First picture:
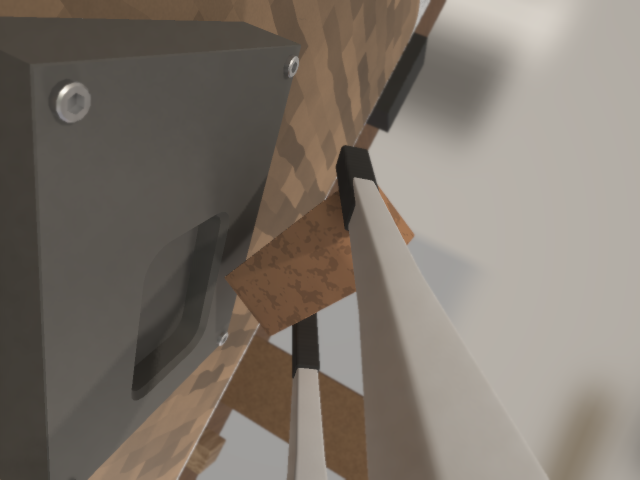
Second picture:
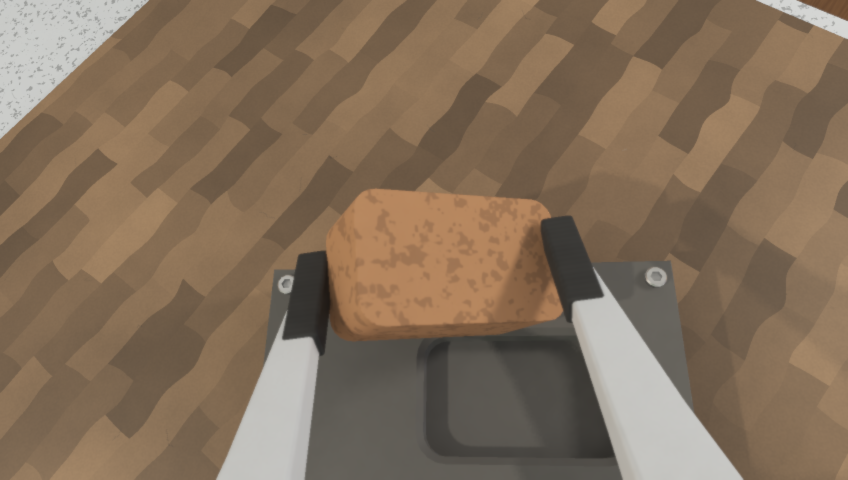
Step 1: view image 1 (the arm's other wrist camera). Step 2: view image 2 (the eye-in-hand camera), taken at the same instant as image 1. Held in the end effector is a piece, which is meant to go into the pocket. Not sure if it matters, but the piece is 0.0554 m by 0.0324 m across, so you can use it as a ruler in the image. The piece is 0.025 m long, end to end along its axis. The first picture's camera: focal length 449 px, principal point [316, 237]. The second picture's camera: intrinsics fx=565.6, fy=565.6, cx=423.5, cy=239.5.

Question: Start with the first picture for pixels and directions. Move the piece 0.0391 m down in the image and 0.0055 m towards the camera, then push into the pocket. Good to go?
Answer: No. Swing the piece's back end 24° up in the image and 18° towards the camera, pivoting on its leading end. Turn it 7° clockwise, as seen from its back end. Then make that move, and guide it straight in.
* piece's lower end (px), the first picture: [292, 226]
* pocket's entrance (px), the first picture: [181, 307]
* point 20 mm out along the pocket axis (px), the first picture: [235, 339]
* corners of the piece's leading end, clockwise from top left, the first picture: [218, 281], [320, 202], [372, 165], [273, 241]
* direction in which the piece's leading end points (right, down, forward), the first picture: [-0.60, -0.80, -0.04]
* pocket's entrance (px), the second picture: [522, 393]
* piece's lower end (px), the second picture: [424, 280]
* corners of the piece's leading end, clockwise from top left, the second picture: [324, 221], [501, 228], [515, 333], [330, 342]
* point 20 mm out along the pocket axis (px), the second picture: [526, 385]
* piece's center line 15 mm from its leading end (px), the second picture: [447, 266]
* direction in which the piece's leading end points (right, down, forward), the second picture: [-0.40, 0.29, 0.87]
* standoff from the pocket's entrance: 0.0170 m
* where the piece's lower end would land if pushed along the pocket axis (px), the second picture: [430, 296]
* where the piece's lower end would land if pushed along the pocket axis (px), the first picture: [248, 203]
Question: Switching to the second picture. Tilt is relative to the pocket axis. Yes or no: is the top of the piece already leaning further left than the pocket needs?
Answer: no
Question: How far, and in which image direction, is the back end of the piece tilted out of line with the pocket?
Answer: 30° to the right
